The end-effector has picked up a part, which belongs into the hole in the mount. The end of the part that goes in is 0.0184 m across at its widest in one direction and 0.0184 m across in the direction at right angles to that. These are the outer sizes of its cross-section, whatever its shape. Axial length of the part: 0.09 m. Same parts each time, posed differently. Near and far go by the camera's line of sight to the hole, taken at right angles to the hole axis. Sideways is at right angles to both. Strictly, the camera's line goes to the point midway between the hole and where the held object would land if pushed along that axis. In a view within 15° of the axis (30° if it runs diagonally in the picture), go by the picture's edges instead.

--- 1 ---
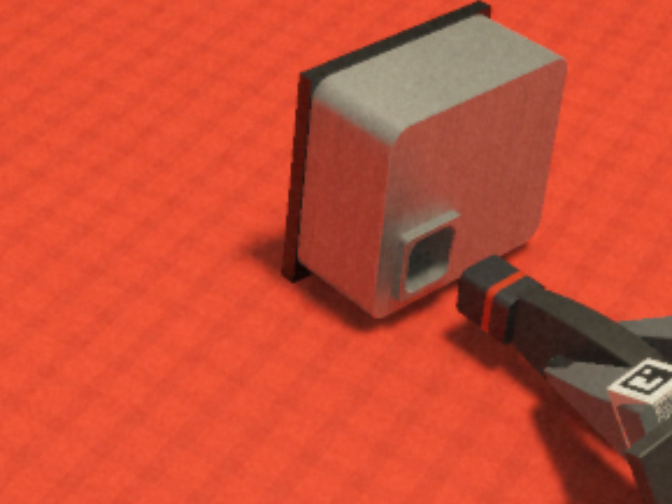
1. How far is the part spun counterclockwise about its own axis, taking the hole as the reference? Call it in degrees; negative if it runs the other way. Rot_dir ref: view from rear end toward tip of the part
+1
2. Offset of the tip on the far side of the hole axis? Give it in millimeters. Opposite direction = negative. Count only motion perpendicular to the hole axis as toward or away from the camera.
+8.6
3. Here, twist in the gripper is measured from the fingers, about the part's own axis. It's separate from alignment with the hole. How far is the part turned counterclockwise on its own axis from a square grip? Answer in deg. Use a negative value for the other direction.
-10
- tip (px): [475, 282]

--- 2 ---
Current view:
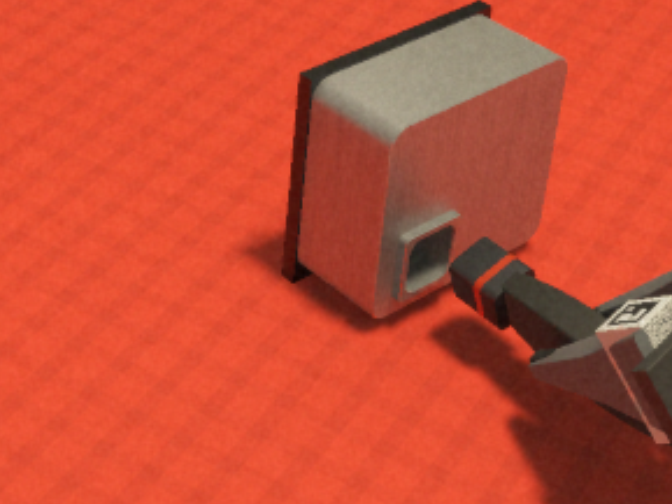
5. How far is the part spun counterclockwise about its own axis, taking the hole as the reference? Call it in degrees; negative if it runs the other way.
+21
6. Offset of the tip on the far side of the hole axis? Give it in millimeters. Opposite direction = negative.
+3.0
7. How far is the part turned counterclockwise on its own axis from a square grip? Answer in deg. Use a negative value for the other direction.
+15
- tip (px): [470, 266]

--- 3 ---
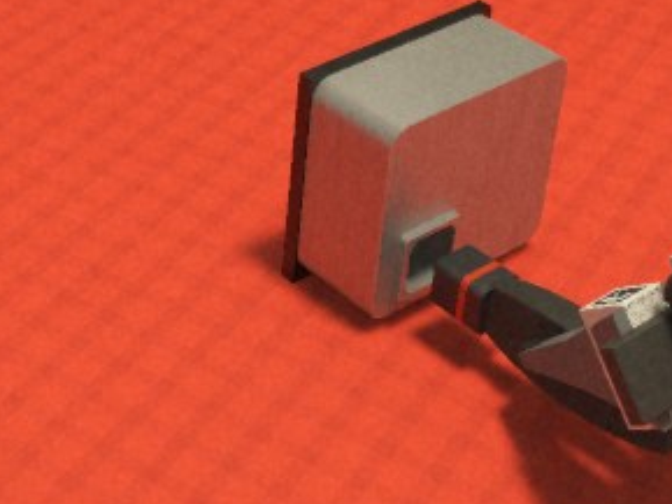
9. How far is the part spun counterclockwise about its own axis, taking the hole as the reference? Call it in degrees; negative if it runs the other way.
0
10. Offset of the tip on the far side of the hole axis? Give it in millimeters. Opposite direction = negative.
0.0
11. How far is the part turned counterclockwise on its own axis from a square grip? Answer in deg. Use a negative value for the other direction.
0
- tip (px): [450, 272]

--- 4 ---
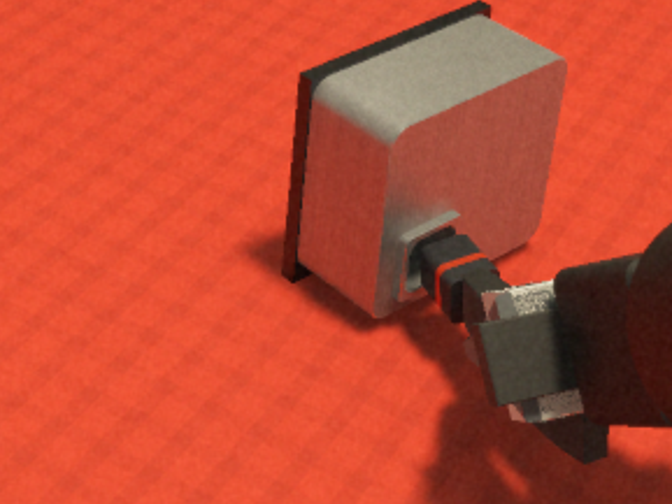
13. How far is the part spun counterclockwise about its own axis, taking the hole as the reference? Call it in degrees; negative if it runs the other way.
+8
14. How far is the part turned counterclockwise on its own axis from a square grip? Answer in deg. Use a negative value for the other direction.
+8
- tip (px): [443, 259]

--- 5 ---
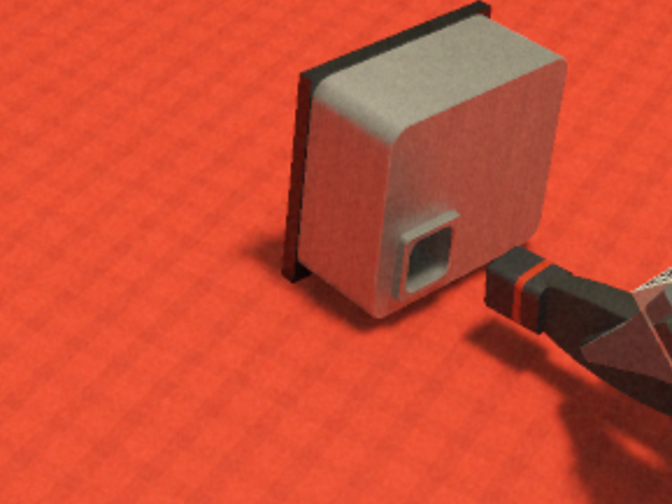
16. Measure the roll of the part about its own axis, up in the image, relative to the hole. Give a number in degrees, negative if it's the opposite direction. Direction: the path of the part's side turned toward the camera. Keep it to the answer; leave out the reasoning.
-2
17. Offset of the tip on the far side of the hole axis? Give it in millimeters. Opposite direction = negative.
+9.6
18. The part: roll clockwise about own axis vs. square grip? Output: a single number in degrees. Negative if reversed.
0
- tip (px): [501, 275]

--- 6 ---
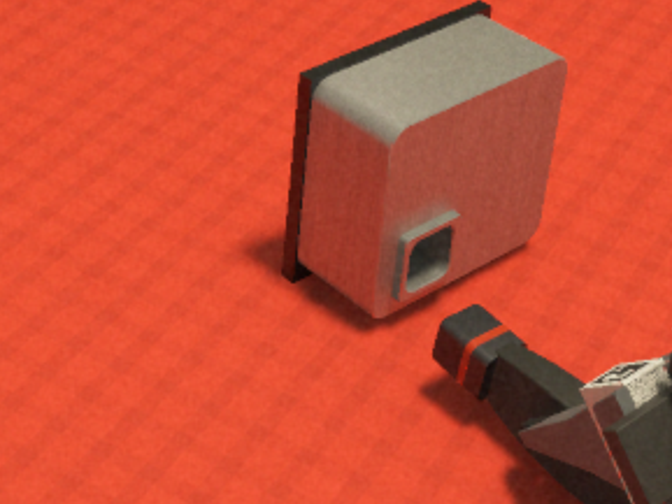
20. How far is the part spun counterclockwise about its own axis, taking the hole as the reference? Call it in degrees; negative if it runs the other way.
0
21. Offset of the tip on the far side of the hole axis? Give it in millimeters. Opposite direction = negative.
-10.7
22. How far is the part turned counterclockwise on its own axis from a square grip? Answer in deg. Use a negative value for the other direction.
0
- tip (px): [454, 330]

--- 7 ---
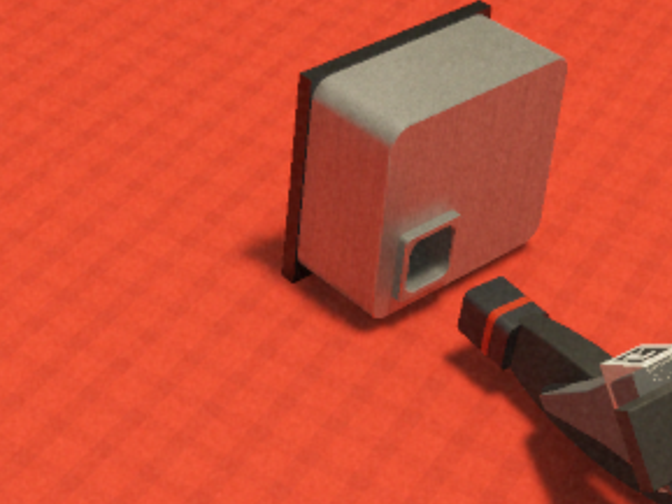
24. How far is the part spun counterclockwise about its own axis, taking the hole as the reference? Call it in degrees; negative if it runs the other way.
0
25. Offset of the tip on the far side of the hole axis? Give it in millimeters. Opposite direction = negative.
+2.8
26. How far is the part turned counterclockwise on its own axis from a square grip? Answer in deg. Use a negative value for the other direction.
0
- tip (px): [479, 302]

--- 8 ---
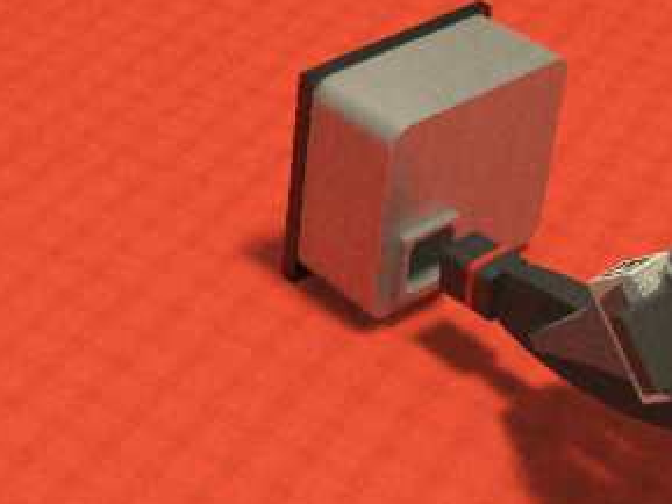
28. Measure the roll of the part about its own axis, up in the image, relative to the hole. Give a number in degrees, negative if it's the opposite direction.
0
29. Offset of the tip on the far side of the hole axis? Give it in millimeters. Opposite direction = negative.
-5.7
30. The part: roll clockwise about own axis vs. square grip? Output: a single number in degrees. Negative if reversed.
0
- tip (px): [457, 260]
